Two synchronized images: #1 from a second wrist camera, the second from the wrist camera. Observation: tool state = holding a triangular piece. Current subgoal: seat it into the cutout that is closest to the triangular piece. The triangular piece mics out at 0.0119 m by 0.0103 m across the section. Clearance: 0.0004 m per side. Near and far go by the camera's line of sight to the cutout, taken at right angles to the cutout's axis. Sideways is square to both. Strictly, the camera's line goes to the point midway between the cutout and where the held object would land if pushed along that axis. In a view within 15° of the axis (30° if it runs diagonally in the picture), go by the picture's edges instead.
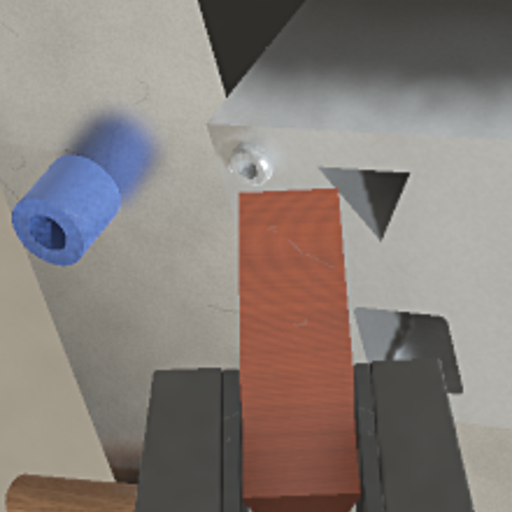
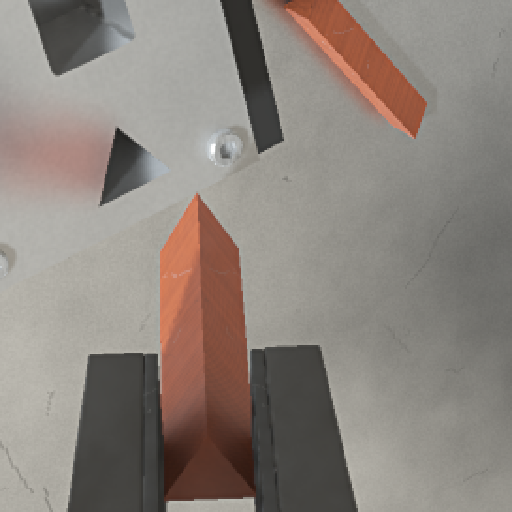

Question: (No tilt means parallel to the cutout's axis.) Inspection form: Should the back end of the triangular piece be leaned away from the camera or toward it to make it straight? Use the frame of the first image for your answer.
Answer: The back end should be leaned 19° away from the camera.
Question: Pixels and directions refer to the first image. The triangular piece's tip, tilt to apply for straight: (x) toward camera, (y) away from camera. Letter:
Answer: x
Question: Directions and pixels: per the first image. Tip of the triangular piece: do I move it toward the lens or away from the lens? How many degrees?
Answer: Toward the lens, 19°
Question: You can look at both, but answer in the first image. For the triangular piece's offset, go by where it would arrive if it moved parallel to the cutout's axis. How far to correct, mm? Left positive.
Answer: -6.6 mm
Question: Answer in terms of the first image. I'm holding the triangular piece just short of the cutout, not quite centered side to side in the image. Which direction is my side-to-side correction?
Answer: Rightward.
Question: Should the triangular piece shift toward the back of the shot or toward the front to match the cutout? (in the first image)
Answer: Toward the back
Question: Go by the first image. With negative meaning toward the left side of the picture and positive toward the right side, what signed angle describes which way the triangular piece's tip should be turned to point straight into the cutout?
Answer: +20°
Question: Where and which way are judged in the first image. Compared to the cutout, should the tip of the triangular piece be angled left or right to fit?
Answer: Right.
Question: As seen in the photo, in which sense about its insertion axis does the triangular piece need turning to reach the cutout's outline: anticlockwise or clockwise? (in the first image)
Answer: anticlockwise
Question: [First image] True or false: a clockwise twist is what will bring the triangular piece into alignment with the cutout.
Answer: False
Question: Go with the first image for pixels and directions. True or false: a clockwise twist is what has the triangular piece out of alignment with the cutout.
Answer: True
